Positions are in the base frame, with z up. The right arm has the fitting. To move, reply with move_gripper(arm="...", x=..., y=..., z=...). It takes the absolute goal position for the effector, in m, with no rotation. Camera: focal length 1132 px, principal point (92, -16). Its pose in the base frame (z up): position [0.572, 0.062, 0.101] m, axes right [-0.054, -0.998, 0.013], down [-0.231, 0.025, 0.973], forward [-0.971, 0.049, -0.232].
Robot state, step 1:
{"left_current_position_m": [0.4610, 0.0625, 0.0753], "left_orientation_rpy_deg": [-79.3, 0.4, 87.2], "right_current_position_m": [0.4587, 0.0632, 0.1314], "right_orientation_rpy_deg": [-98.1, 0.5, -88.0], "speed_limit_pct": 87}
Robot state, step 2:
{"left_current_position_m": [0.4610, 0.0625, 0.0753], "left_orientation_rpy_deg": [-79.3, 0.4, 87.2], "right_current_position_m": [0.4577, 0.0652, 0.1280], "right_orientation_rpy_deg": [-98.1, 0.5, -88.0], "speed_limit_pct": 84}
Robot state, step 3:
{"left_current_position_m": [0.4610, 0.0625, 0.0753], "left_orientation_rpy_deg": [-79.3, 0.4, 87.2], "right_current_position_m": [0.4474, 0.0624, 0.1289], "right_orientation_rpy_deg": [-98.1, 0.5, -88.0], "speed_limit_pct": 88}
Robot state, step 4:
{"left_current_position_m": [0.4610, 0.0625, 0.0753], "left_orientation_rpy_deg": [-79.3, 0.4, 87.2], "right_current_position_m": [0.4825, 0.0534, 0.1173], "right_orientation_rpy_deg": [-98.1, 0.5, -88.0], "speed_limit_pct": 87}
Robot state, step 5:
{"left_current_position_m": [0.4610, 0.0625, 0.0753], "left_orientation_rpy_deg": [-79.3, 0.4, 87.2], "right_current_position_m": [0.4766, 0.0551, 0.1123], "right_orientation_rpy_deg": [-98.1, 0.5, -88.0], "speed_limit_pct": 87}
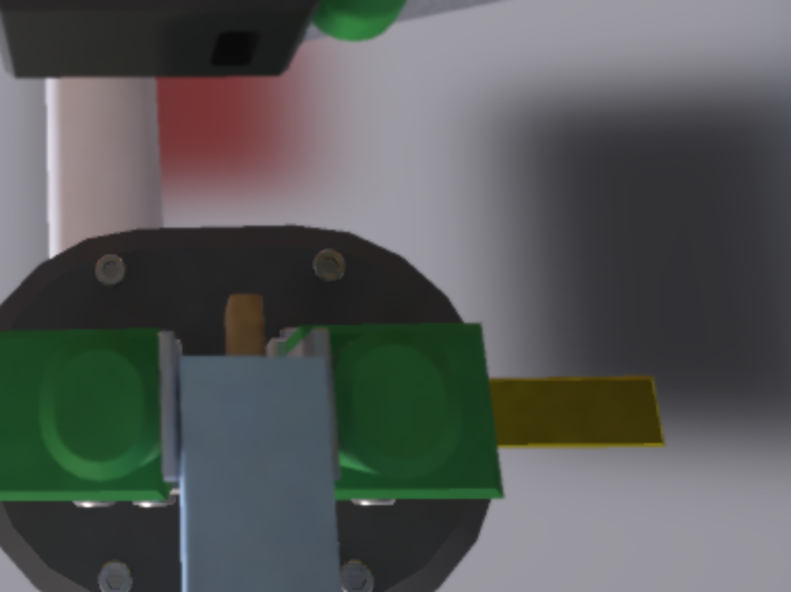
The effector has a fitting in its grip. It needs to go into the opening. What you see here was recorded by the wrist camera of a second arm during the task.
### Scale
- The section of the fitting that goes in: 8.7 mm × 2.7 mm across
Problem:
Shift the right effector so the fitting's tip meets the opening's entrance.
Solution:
move_gripper(arm="right", x=0.4749, y=0.0547, z=0.0901)
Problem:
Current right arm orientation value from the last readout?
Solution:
[-98.1, 0.5, -88.0]
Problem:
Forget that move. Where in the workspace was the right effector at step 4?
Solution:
[0.4825, 0.0534, 0.1173]
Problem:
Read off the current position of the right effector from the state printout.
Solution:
[0.4766, 0.0551, 0.1123]
